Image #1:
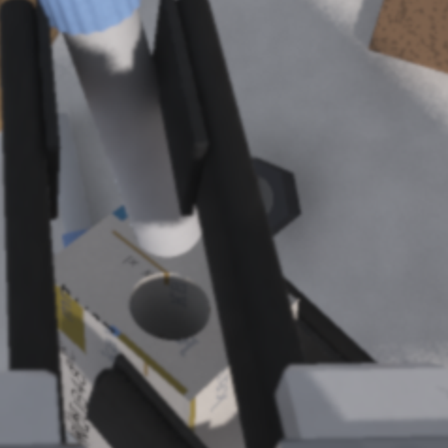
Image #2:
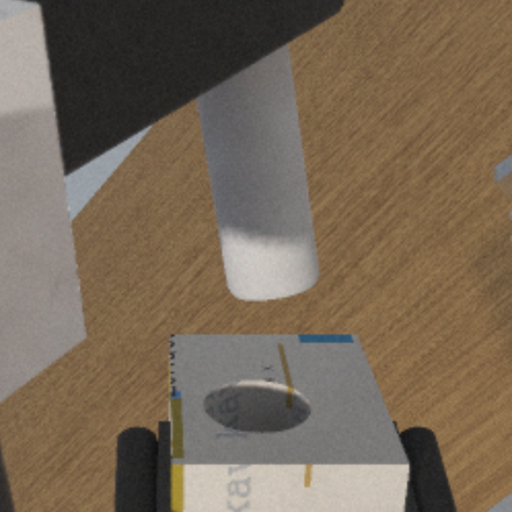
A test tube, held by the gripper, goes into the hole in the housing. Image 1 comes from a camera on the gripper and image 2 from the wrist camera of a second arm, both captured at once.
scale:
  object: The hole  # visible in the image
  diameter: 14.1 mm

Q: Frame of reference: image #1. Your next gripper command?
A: Tilt the test tube's tail end 13° right and 3° to the far side, pivoting on its tip. Shift the test tube 2 mm to the near side. Then slide it straight in.
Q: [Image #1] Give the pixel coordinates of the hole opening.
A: (169,305)
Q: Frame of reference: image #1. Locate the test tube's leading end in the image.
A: (169,231)
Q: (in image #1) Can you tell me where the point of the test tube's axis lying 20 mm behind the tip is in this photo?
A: (141,147)
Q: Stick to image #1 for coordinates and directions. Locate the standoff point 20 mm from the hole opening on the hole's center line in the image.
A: (169,225)
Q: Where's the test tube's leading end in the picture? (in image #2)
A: (274,287)
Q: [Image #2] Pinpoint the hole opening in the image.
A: (257,405)
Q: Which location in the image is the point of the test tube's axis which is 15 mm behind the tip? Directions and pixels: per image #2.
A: (256,168)
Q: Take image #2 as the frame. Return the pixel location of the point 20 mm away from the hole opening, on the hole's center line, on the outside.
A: (264,262)
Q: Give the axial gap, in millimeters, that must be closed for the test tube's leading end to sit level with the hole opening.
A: 16 mm
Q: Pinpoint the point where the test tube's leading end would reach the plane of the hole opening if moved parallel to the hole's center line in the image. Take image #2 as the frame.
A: (268,400)
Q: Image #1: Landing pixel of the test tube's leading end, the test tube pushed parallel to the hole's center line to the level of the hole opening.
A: (169,295)
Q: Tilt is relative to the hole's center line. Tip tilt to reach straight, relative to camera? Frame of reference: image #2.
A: 7° away from the camera.
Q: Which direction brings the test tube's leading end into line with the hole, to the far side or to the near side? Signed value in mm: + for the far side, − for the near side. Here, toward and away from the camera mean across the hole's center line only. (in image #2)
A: -2
